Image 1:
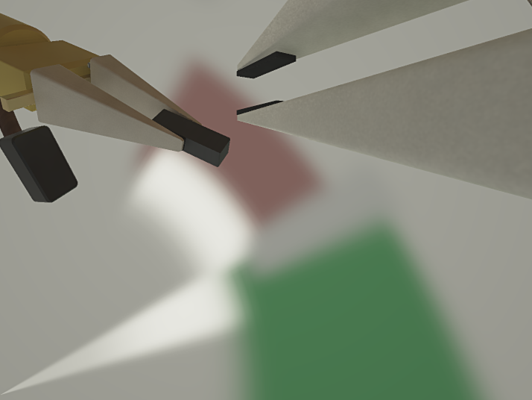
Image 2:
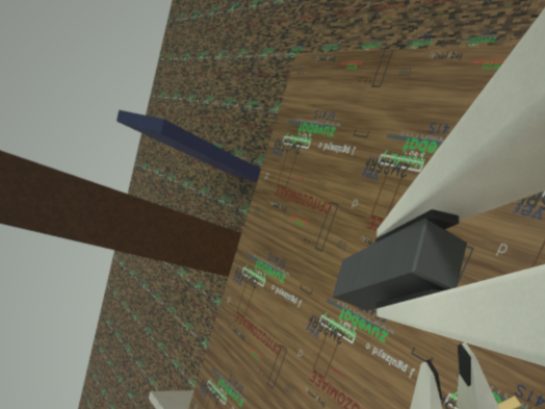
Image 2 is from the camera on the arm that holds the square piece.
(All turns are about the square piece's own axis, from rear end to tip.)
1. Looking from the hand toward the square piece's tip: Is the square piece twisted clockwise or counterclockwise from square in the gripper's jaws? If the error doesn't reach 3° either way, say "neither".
clockwise
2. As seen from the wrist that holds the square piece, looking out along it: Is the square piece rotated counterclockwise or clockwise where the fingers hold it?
clockwise
